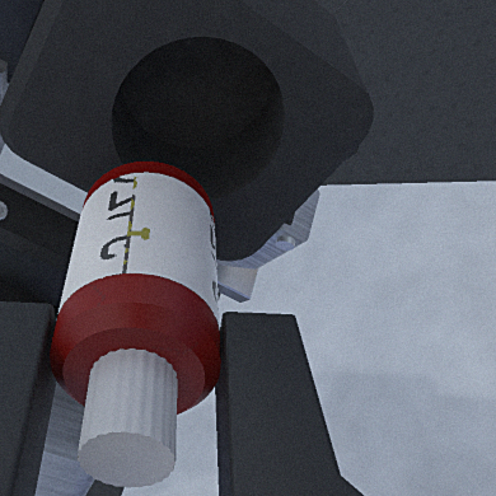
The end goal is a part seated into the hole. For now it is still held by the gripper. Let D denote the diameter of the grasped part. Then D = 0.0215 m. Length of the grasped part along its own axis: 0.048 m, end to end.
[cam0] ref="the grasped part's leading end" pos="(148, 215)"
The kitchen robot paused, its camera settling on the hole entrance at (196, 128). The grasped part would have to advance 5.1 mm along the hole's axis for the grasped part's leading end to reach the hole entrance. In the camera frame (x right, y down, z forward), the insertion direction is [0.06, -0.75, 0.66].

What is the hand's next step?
Tilt the part's back end 3 degrees further from the camera, pivoting on its leading end. Shift the part 7.2 mm to the right and 12.7 mm nearer to the camera. Then push it straight in.
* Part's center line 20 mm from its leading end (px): (141, 294)
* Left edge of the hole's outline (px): (111, 126)
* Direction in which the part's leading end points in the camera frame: [0.06, -0.72, 0.69]
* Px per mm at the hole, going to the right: 6.5
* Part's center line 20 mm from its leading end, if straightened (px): (141, 298)
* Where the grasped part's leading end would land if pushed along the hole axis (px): (149, 197)
